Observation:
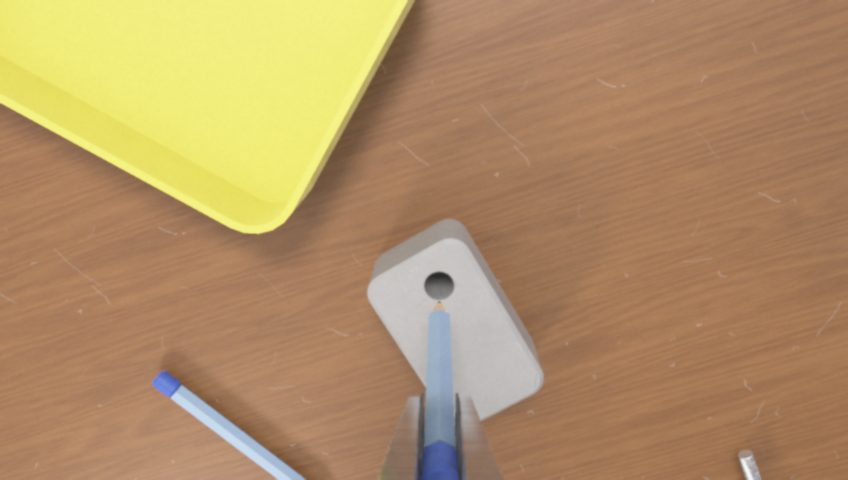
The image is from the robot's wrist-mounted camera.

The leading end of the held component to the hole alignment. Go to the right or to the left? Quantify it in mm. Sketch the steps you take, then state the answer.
Leading end at [439, 301], hole at [439, 286]
Gap along the axis ≈ 14.7 mm
Pushed straight in, it lands at [439, 286]
Its miss has a component of 0.0 px to the left
Scale that way ≈ 2.83 px/mm
Offset = 0.0 / 2.83 = 0.0 mm
Answer: 0.0 mm

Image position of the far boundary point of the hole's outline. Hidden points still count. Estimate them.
[439, 300]

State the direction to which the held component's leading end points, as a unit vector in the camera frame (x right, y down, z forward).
[0.01, -0.28, 0.96]
